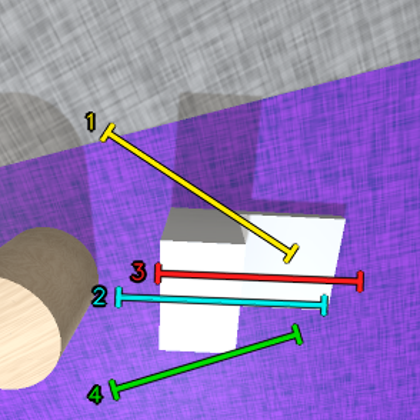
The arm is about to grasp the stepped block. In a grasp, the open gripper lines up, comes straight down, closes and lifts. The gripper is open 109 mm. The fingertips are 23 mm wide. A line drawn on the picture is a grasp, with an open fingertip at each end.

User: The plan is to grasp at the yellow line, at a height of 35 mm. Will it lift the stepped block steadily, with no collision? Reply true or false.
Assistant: false
